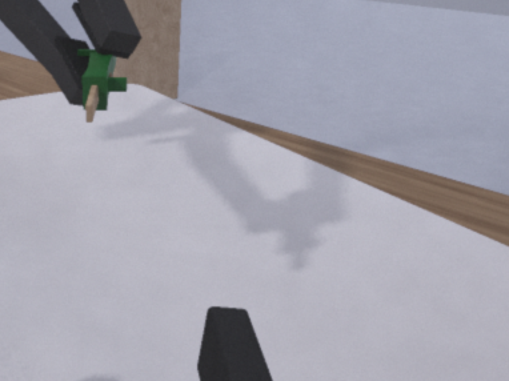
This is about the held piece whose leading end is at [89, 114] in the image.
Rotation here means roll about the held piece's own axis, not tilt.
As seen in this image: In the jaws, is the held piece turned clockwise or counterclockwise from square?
Counterclockwise

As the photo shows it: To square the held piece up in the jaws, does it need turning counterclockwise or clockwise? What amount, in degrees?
29° clockwise

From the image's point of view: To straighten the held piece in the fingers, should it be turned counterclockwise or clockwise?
Clockwise
